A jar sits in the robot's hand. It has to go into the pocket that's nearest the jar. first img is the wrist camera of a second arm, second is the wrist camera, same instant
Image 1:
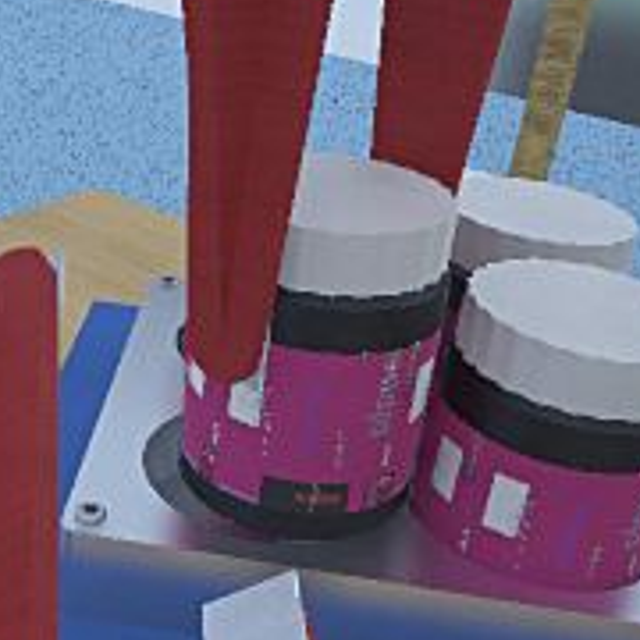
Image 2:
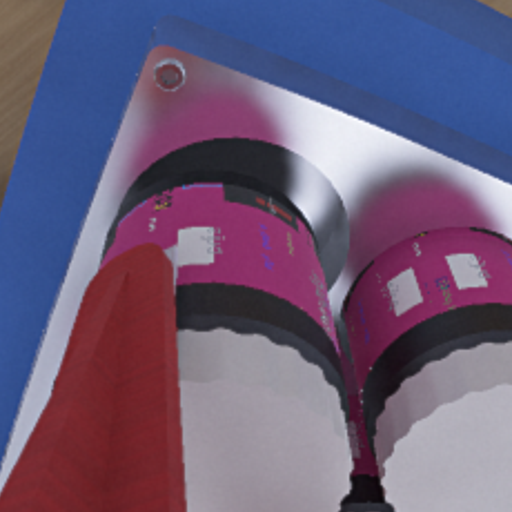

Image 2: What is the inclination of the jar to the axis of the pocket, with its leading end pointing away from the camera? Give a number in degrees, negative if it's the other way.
1.3
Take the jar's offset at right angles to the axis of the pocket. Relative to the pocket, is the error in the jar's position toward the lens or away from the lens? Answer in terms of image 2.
Away from the lens
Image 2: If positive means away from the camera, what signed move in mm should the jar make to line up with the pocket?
-4.6 mm
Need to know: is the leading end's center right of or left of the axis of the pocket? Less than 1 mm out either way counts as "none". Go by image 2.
left
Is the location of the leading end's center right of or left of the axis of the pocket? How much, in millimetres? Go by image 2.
left, 4.9 mm
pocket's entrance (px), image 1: (263, 467)
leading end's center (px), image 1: (291, 475)
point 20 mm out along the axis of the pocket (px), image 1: (276, 390)
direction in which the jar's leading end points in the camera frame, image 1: [-0.07, 0.89, 0.44]
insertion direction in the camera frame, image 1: [-0.09, 0.89, 0.45]
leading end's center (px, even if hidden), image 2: (210, 262)
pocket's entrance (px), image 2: (231, 244)
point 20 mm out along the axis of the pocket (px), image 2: (233, 297)
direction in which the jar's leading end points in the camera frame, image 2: [-0.01, -0.56, 0.83]
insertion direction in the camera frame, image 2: [0.00, -0.58, 0.82]
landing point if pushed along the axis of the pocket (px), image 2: (210, 260)
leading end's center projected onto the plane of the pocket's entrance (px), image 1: (290, 478)
